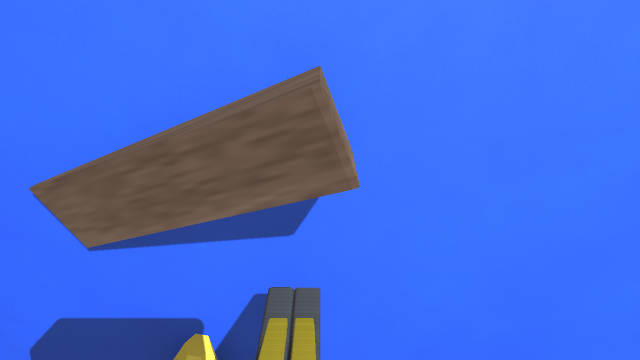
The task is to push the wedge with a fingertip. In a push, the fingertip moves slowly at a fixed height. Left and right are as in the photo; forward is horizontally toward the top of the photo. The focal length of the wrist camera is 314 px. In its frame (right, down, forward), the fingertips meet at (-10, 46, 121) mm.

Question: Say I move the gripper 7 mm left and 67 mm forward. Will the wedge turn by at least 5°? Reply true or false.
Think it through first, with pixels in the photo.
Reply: The push goes from (295, 298) to (260, 135).
In the photo, it goes mostly up.
The center of mass is at (217, 165).
The push's line passes right of the center of mass.
Pushing up, right of the center of mass, turns it counterclockwise.
Answer: true

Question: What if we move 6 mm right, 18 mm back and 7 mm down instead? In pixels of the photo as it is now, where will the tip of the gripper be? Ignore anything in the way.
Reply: (311, 315)
